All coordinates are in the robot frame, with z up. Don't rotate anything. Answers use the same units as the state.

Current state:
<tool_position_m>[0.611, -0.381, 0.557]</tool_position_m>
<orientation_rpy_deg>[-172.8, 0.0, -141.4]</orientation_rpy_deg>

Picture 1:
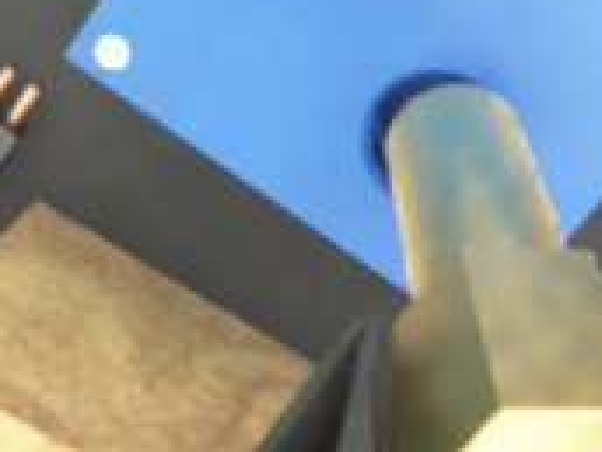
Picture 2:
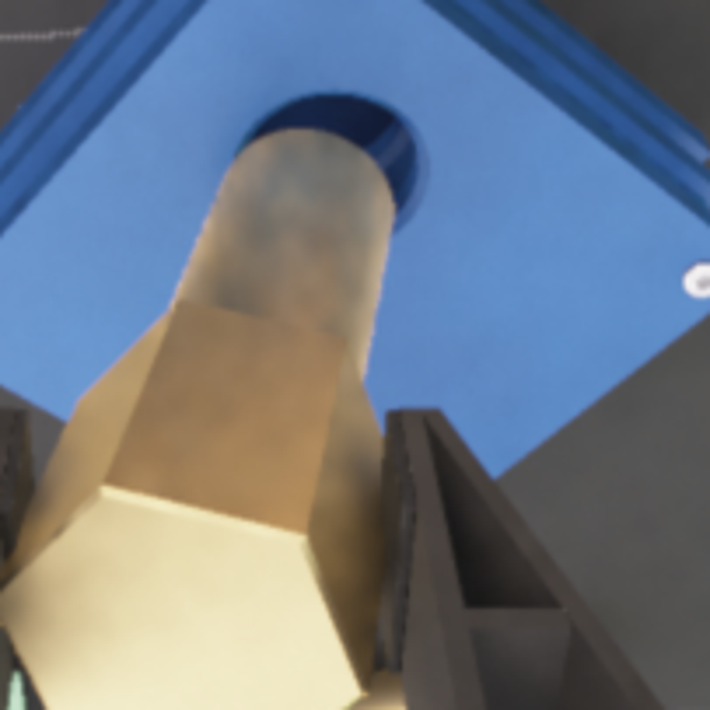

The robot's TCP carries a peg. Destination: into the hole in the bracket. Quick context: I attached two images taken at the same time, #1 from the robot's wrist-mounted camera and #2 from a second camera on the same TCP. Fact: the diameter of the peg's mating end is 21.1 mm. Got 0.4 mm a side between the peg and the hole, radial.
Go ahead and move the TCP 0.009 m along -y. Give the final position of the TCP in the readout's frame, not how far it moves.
[0.611, -0.390, 0.557]
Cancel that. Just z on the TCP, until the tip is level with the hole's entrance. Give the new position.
[0.611, -0.381, 0.552]
